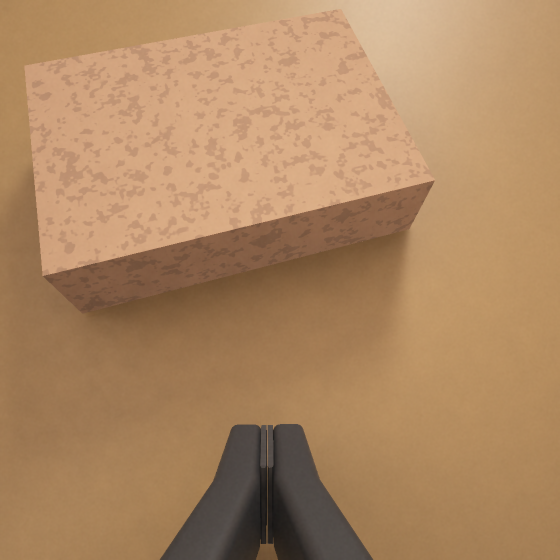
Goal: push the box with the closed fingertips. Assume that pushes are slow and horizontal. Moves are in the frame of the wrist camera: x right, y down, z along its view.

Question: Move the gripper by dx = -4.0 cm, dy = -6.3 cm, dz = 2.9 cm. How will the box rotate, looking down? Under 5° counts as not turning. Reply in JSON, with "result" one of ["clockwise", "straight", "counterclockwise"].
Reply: {"result": "clockwise"}

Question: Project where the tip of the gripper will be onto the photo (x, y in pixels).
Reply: (139, 216)

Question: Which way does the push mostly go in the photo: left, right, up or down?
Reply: up

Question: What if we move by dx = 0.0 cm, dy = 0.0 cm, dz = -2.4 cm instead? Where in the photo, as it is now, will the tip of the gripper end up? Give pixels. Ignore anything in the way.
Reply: (263, 508)

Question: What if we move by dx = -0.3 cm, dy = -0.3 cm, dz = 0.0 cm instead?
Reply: (254, 446)

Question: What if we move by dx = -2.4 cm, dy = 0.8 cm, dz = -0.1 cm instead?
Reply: (165, 493)
